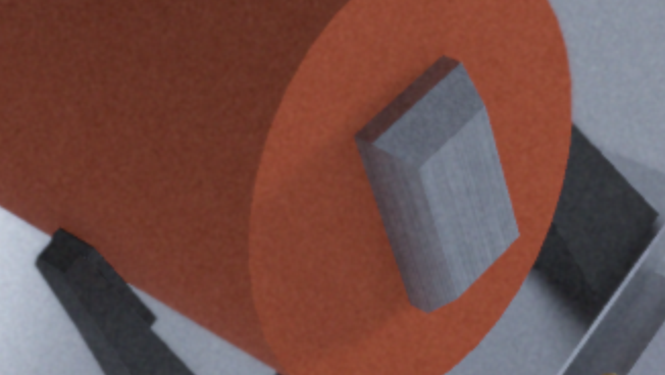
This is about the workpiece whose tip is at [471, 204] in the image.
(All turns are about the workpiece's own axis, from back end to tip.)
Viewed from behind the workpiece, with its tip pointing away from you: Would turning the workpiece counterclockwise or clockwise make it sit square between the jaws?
clockwise
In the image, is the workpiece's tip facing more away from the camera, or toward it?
toward
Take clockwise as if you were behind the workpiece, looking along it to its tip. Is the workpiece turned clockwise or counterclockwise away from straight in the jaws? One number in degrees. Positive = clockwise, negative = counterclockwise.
-12
